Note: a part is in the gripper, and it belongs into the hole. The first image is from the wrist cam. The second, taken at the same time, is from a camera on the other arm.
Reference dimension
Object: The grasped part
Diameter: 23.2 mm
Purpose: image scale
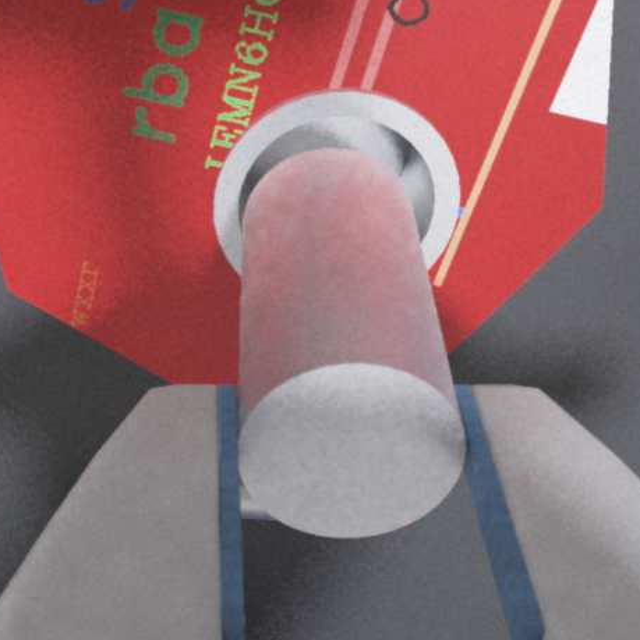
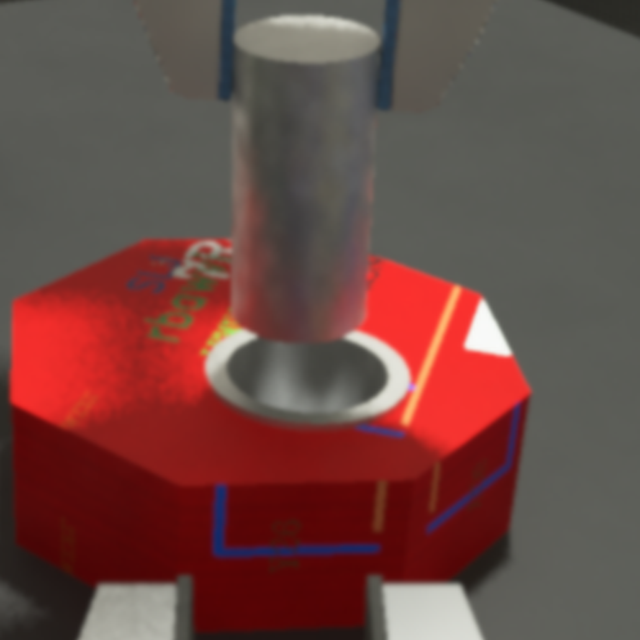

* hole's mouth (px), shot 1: [336, 208]
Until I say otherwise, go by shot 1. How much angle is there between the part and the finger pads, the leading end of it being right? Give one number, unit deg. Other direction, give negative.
2
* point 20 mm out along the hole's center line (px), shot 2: [315, 266]
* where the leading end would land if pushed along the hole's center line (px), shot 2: [295, 362]
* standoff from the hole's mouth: 10.0 mm
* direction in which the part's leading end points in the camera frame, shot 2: [-0.01, 0.87, 0.49]
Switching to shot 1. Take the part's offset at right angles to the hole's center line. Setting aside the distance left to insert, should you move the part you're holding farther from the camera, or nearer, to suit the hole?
Farther
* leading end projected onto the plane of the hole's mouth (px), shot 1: [321, 192]
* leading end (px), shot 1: [327, 226]
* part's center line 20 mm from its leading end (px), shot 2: [301, 204]
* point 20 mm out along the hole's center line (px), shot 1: [350, 281]
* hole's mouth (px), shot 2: [307, 370]
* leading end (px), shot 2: [298, 311]
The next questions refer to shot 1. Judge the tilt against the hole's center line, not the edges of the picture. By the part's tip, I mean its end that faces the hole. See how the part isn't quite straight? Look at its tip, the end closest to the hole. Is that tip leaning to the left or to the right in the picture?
Right
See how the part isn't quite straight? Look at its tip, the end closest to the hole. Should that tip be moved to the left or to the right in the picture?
Left
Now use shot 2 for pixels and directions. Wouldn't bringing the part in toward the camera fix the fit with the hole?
Yes
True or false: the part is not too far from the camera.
False
